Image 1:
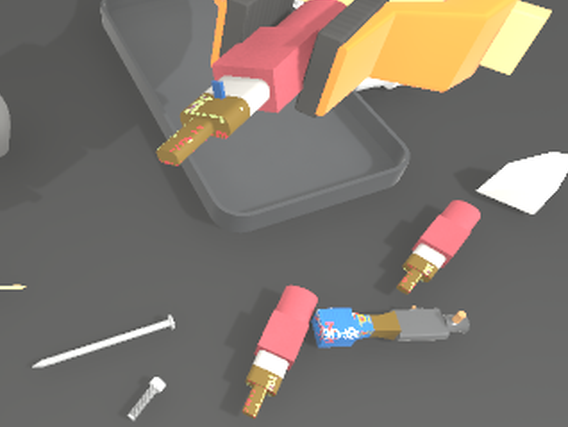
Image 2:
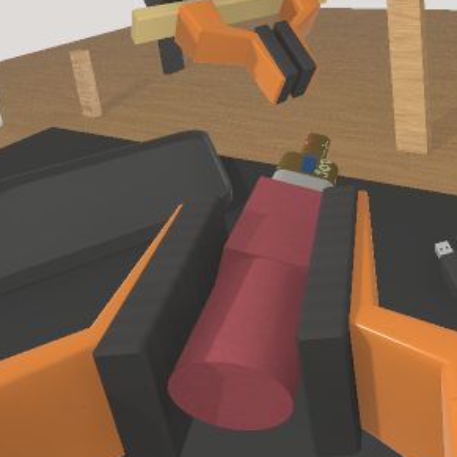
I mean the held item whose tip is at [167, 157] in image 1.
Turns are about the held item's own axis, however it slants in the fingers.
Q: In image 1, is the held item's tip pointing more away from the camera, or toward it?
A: toward
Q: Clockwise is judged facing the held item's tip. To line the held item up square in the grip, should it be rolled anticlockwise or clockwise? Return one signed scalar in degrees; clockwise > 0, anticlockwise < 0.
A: 20
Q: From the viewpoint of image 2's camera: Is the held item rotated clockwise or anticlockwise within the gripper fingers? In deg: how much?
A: clockwise, 20°
